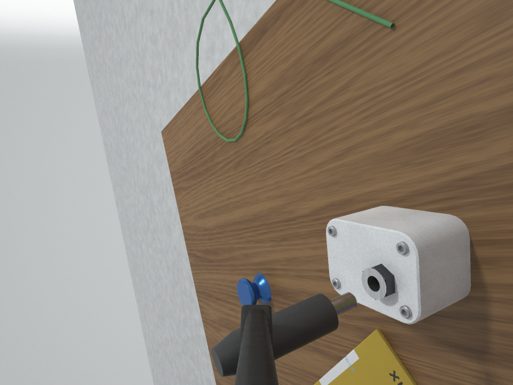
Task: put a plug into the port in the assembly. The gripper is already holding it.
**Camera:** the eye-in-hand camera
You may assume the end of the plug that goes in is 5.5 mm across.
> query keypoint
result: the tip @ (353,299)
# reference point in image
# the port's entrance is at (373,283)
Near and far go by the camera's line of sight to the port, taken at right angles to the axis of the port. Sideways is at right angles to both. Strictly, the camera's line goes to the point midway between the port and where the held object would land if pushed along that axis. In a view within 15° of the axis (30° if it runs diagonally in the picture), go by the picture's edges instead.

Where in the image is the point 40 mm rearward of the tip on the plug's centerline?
(244,350)
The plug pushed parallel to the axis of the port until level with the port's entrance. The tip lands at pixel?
(392,283)
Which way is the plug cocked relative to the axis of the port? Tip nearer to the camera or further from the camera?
Nearer
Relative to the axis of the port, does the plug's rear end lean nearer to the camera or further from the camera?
Further
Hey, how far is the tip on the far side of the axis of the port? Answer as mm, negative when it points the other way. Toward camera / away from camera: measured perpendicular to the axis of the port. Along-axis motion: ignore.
-8.8
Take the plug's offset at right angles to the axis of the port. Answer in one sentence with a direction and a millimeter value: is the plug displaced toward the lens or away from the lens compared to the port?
It is displaced 8.8 mm toward the lens.
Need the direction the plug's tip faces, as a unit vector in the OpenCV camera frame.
[0.88, -0.24, 0.42]
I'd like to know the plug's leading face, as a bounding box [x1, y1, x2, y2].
[349, 293, 357, 305]
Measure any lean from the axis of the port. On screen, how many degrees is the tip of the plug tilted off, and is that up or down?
2°, up
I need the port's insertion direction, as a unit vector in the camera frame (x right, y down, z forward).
[0.85, -0.17, 0.49]
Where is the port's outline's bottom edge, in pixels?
(377,291)
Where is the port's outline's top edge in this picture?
(369,276)
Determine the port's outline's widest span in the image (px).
17 px
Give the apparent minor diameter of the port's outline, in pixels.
11 px
